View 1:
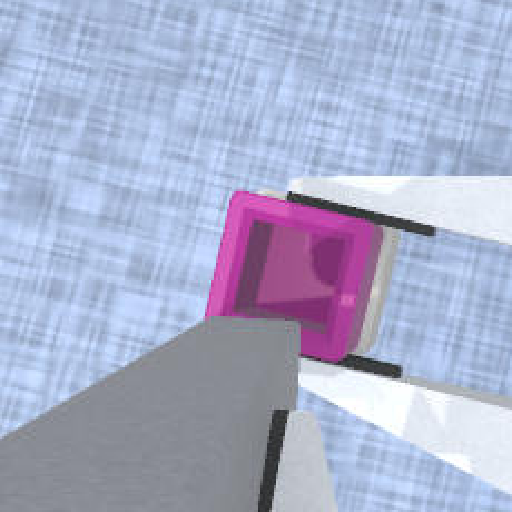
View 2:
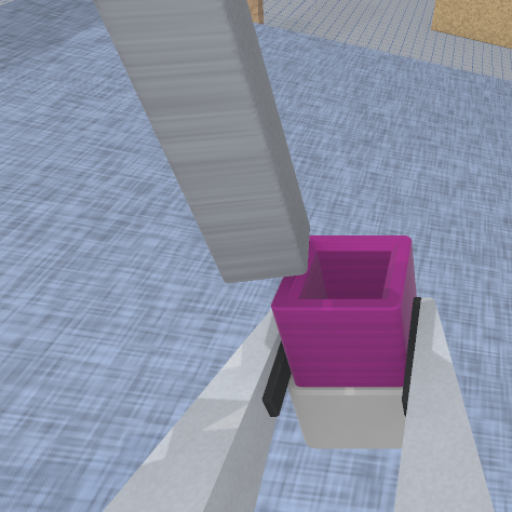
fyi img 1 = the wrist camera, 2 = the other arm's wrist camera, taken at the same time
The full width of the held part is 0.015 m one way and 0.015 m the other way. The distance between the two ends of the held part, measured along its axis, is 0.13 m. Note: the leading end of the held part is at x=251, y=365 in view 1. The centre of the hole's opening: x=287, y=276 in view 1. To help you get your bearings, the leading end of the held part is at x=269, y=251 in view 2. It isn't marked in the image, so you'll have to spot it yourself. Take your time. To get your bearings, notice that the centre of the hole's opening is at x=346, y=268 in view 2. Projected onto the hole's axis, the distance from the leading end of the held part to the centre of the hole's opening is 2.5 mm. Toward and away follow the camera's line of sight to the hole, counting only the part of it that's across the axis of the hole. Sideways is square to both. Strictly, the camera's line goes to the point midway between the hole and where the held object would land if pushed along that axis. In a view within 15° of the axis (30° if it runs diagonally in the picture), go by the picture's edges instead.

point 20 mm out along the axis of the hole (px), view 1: x=262, y=278
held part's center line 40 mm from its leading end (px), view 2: x=193, y=44
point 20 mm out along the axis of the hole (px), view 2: x=329, y=175
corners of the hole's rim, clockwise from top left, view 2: x=315, y=245, x=390, y=245, x=380, y=293, x=296, y=293
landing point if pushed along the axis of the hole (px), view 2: x=272, y=262
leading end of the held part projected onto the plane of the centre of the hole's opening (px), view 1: x=254, y=363
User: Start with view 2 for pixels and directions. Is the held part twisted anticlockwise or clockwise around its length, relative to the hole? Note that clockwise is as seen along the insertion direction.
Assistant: anticlockwise
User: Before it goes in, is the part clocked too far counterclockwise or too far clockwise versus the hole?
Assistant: counterclockwise
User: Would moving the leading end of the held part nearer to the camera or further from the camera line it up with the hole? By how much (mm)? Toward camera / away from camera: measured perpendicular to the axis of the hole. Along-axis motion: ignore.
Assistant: nearer, 7.2 mm
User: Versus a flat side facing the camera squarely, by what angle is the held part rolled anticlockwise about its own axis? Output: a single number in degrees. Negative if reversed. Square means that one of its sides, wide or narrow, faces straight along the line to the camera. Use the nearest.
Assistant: -17
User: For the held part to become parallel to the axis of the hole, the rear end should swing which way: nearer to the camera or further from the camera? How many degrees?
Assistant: further, 6 degrees
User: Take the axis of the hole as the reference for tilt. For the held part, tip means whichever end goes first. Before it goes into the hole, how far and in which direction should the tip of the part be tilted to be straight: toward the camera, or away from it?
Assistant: 6° toward the camera
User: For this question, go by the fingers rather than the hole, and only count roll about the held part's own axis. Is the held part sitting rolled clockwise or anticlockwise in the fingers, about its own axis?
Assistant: clockwise
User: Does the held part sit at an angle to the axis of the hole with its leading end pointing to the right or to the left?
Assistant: right
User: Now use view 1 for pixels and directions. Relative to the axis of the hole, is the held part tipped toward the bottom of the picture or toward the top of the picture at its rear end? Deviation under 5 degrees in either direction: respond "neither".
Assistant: neither
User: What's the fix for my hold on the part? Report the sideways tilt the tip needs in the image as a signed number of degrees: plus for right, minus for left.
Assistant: 6°
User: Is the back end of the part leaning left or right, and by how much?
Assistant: Right, 6°
